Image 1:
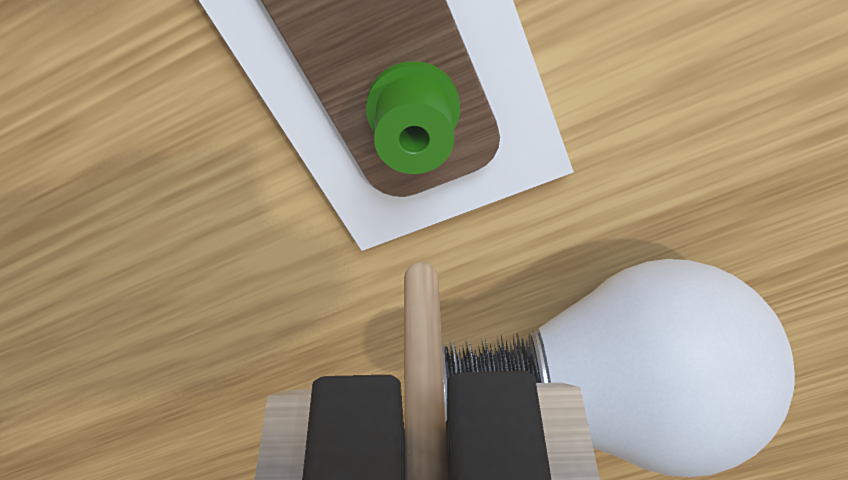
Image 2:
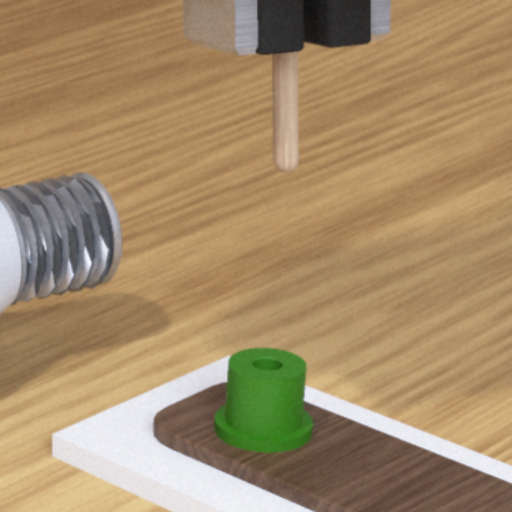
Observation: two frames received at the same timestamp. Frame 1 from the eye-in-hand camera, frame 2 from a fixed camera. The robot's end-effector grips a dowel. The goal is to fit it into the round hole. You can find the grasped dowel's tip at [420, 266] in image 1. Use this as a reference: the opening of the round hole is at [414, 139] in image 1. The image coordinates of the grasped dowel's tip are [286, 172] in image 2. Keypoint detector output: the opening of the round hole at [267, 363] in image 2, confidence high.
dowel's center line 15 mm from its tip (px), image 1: [423, 358]
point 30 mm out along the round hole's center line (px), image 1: [417, 236]
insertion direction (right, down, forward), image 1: [-0.03, -0.61, 0.79]
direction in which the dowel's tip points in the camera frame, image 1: [-0.02, -0.73, 0.68]
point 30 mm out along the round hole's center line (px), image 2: [276, 219]
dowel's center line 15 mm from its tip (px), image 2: [285, 91]
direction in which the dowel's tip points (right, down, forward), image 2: [0.05, 0.96, 0.28]
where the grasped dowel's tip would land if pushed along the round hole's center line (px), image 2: [272, 369]
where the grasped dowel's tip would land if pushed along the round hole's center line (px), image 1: [415, 126]

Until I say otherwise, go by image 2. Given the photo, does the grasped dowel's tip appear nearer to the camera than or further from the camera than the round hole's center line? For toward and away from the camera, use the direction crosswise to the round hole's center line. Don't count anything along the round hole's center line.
nearer

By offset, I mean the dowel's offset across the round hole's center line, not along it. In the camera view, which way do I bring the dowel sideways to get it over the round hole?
To the left

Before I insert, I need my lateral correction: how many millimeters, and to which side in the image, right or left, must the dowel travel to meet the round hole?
1.1 mm, left

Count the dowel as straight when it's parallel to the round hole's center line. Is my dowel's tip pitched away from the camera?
No.

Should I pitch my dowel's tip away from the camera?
Yes.

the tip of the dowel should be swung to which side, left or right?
left

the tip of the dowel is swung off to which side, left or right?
right
